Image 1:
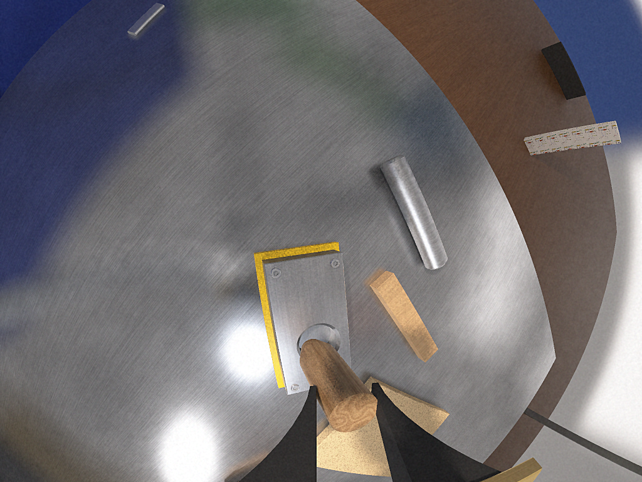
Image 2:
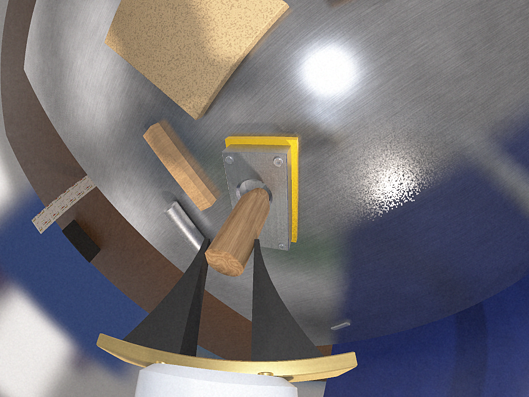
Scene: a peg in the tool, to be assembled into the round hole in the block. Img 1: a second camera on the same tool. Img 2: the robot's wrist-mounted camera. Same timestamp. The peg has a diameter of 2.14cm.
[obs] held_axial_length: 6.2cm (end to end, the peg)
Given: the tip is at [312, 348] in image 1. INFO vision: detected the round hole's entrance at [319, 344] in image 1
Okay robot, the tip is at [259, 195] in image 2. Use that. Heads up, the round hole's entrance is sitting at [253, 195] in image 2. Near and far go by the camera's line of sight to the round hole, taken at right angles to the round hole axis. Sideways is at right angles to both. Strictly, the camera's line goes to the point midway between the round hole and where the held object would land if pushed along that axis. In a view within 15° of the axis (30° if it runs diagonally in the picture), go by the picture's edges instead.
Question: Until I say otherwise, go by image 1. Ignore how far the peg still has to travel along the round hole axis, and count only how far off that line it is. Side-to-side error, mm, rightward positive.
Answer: -5.2 mm
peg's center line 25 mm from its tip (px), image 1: [325, 369]
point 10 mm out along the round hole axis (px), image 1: [324, 351]
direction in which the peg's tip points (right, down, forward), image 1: [-0.31, -0.07, 0.95]
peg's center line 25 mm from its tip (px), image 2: [247, 217]
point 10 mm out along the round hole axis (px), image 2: [249, 203]
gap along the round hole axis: 1.4 mm
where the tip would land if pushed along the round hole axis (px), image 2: [260, 194]
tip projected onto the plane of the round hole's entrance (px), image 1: [311, 347]
